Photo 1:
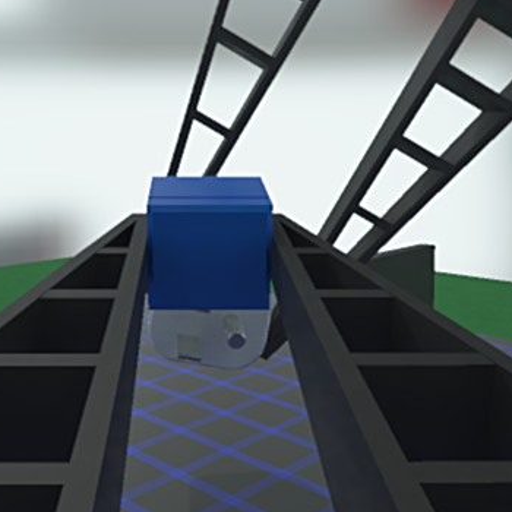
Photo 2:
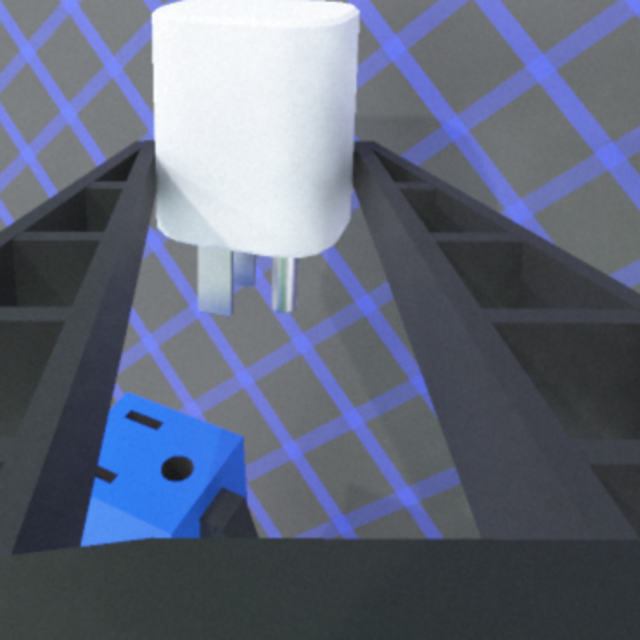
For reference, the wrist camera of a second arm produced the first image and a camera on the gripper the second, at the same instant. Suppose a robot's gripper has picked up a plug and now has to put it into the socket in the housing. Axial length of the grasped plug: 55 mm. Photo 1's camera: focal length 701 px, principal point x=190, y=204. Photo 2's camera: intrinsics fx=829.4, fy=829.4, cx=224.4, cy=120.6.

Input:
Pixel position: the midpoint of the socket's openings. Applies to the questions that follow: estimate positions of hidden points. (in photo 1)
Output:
x=206, y=222
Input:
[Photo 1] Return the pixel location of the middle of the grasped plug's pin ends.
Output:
x=213, y=336
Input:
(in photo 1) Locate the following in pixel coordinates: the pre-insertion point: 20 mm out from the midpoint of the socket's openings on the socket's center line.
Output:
x=203, y=199
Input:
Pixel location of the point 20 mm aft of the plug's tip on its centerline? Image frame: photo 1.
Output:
x=209, y=313
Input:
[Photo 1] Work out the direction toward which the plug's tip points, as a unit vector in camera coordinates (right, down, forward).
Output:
[0.03, 0.13, -0.99]
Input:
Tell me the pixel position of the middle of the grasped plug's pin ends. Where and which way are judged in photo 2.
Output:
x=253, y=302
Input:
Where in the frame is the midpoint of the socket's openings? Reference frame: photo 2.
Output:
x=147, y=455
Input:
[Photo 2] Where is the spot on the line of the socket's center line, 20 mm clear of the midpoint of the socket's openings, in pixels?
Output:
x=134, y=355
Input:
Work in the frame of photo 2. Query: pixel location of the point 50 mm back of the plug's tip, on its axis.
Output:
x=256, y=37
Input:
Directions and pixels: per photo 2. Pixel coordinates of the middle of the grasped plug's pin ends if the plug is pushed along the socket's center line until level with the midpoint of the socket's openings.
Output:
x=255, y=344
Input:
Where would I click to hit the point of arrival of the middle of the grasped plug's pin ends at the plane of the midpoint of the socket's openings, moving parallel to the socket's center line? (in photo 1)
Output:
x=215, y=355
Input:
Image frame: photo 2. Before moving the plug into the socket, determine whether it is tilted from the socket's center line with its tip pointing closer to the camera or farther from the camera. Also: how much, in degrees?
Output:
closer, 7 deg
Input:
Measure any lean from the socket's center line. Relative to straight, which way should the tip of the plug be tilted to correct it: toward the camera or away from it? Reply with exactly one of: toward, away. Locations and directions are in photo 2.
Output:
away
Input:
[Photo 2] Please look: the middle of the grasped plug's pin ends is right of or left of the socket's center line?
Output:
right
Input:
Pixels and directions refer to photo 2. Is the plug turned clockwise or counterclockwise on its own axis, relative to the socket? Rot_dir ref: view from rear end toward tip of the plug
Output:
counterclockwise
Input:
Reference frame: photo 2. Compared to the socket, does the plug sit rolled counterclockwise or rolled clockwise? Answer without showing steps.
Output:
counterclockwise
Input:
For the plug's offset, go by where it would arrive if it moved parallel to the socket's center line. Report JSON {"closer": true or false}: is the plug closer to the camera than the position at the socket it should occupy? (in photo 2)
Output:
{"closer": false}
